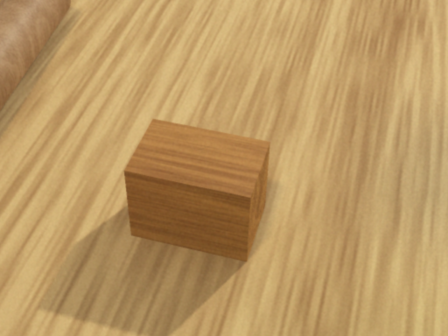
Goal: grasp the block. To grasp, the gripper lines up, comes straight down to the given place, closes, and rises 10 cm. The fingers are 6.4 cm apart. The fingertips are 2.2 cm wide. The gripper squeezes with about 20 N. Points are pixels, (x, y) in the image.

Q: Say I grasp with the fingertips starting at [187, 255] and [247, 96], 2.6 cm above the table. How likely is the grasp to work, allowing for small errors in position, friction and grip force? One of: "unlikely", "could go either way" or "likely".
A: could go either way
